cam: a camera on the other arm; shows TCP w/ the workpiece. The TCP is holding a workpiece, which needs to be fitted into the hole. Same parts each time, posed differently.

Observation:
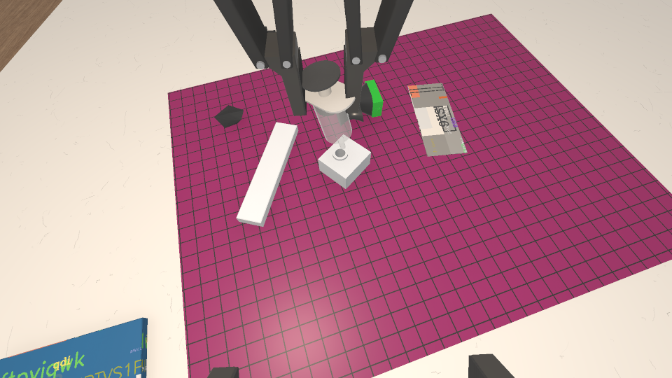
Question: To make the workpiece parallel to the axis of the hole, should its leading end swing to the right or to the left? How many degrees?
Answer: 11 deg left
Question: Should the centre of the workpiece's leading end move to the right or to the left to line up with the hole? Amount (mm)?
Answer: 2.7 mm left

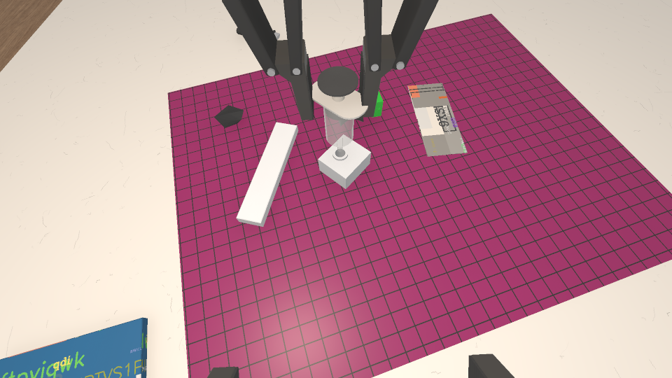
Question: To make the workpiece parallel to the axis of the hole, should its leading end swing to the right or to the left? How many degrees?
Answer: 0 deg
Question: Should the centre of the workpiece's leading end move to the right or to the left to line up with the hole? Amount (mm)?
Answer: 0.0 mm

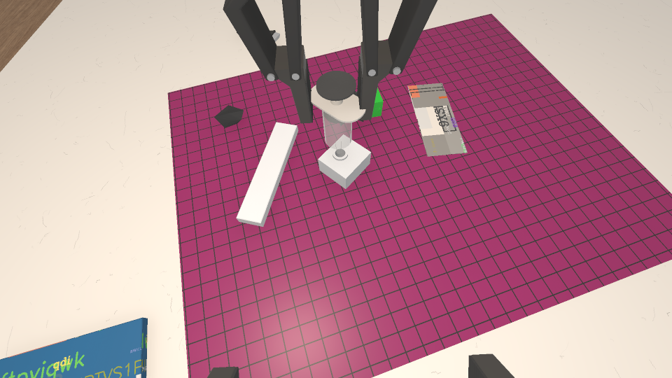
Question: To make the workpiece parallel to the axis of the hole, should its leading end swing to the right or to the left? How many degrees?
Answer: 0 deg
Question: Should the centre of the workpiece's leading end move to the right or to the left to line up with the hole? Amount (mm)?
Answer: 1.2 mm right

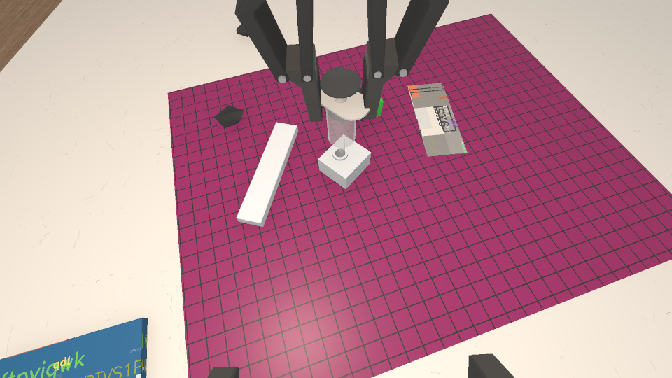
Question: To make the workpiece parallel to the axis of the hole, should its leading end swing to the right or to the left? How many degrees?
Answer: 0 deg
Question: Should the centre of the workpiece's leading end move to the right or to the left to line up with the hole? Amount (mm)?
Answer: 1.8 mm left

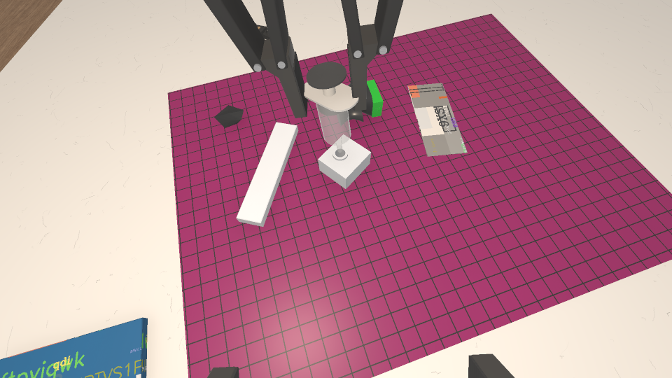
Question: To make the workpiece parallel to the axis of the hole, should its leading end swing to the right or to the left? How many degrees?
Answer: 6 deg left
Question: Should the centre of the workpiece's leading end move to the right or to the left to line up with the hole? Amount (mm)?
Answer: 0.0 mm

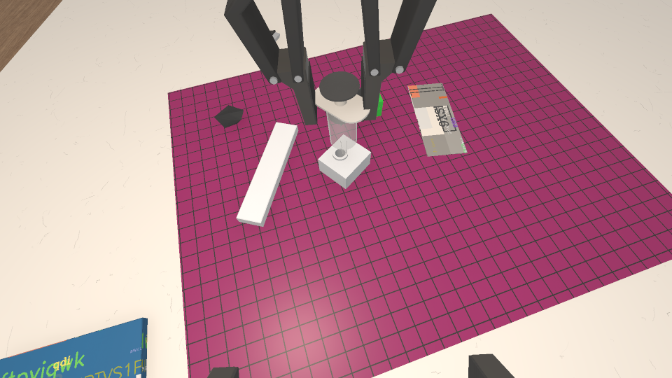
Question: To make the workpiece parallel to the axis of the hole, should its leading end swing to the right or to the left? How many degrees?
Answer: 2 deg left
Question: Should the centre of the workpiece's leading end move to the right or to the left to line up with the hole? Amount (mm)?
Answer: 4.1 mm left

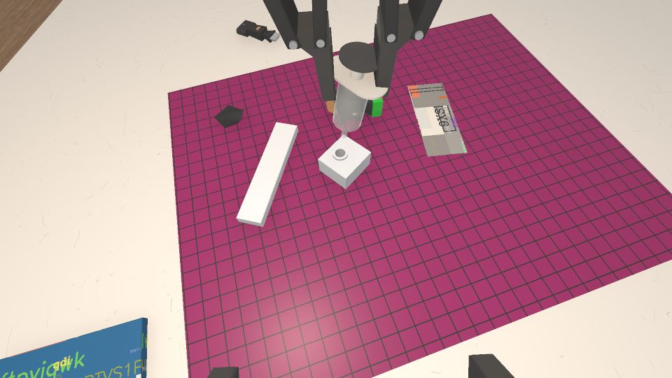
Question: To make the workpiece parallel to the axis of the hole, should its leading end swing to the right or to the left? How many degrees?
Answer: 8 deg right
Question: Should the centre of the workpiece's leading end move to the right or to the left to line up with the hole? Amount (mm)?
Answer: 3.4 mm left
